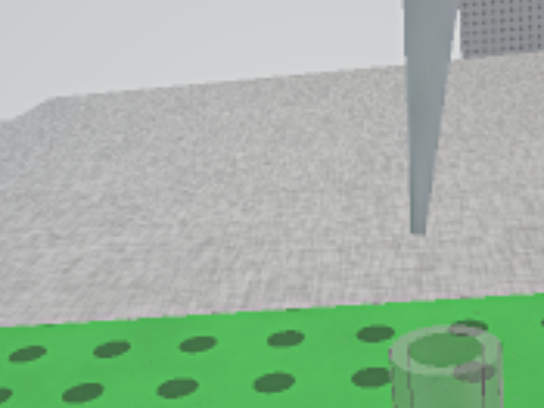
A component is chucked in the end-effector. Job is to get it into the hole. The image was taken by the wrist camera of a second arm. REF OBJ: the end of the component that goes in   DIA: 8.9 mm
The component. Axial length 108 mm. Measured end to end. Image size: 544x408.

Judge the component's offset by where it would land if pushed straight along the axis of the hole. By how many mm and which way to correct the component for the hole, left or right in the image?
2.5 mm right
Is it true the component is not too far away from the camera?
No
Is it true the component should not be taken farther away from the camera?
Yes
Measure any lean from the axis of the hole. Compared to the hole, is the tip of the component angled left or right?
Left.
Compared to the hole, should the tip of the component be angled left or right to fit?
Right.
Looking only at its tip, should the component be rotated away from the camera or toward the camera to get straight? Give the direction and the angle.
Away from the camera, 6°
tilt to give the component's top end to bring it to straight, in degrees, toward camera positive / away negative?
+6°
